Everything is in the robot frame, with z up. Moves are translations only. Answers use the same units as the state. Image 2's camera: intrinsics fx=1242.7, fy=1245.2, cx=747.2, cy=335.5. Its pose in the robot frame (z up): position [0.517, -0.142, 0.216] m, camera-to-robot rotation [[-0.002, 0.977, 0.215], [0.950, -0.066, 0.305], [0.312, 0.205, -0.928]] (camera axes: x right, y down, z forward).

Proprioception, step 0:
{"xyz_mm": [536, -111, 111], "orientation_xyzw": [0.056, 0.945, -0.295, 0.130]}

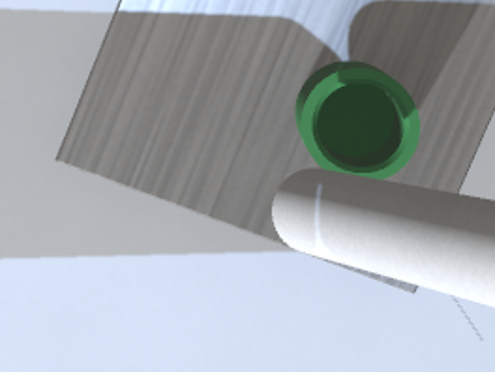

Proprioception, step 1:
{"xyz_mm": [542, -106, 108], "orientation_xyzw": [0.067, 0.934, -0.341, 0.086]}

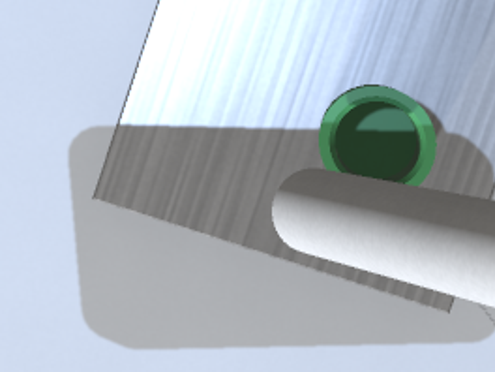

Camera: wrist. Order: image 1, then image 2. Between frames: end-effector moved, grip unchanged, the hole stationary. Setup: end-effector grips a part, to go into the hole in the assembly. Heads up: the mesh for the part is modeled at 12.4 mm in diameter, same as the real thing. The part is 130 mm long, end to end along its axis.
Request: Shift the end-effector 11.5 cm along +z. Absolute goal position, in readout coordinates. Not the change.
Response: [542, -106, 223]
